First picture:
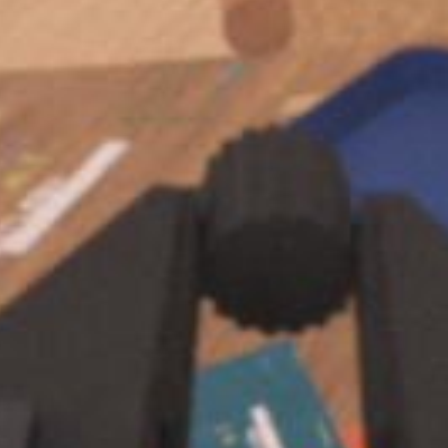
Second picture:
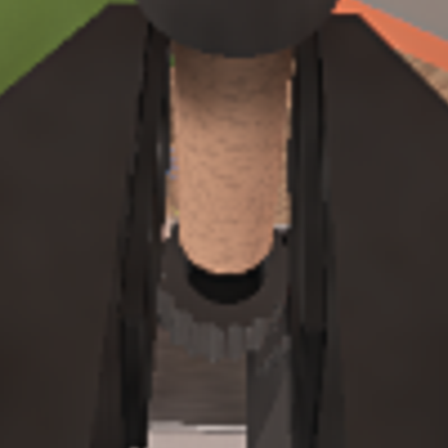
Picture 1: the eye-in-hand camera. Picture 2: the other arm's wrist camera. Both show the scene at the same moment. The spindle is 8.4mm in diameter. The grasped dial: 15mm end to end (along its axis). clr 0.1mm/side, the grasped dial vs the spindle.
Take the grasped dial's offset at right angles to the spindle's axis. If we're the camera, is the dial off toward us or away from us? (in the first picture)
away from us
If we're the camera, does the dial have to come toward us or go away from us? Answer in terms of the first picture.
toward us
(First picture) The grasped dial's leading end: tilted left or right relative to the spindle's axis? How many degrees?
right, 3°
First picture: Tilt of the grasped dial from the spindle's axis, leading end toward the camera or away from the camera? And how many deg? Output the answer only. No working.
toward, 3°
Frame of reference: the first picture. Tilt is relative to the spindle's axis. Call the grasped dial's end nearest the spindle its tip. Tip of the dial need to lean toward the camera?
No
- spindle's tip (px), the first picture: [258, 27]
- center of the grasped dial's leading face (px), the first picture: [275, 184]
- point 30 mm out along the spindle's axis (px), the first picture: [277, 155]
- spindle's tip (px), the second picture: [226, 230]
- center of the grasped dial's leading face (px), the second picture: [225, 265]
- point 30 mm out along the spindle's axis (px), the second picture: [222, 330]
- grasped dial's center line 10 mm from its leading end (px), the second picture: [220, 291]
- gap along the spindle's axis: 25.5 mm
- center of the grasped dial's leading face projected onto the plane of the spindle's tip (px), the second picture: [229, 171]
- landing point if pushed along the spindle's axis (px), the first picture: [259, 73]
